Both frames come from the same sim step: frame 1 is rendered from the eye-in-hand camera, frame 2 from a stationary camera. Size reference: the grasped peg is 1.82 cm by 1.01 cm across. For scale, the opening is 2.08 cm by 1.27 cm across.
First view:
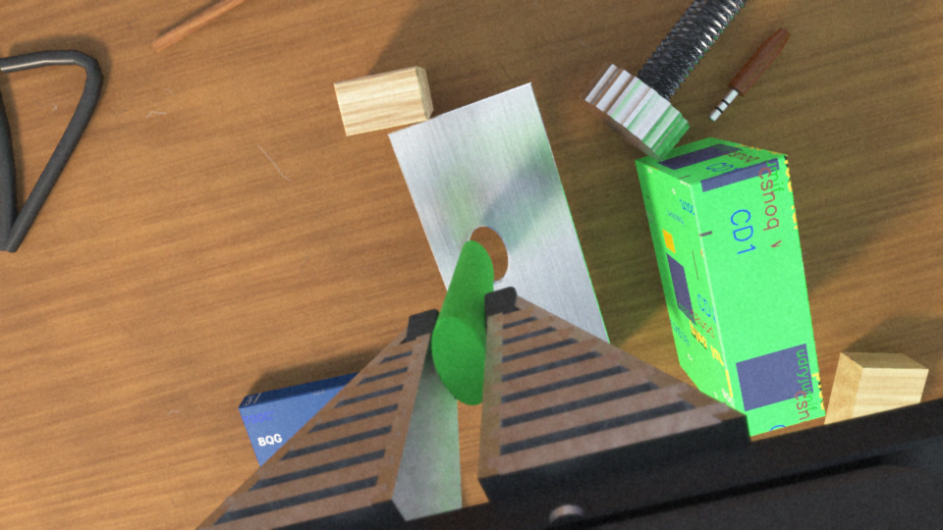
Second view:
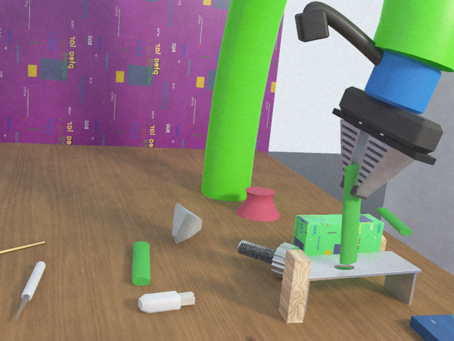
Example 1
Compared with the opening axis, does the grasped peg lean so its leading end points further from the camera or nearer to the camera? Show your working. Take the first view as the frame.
Leading end at [477, 265]
50 mm back along its center line: [471, 301]
If it were straight, that would be at [485, 321]
The difference has a component of 20.8 px nearer to the camera
At about 3.59 px/mm, that's 20.8 / 3.59 = 5.8 mm
Its back end leans asin(5.8 / 50) = 7° that way, so its leading end points further from the camera
Answer: Further

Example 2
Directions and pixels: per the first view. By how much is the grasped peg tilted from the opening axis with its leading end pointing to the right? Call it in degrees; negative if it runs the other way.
3
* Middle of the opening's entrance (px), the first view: [488, 254]
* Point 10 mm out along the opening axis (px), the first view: [490, 263]
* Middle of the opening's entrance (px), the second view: [344, 266]
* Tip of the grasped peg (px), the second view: [348, 262]
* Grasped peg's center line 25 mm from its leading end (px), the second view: [349, 238]
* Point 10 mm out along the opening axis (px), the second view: [345, 257]
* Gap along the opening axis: 7.1 mm
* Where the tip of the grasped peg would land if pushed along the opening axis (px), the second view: [347, 268]
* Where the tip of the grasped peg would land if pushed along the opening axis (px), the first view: [476, 259]

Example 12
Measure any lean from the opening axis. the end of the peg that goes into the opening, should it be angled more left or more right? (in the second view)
left

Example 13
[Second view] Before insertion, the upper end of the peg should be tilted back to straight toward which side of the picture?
Right
